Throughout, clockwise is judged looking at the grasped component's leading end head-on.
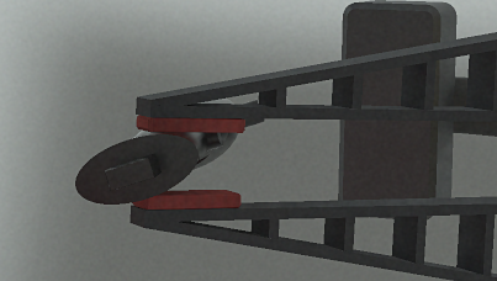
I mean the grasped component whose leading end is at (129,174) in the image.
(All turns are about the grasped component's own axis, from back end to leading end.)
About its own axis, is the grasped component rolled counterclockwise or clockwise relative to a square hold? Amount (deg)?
21° counterclockwise

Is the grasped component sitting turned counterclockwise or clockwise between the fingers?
Counterclockwise
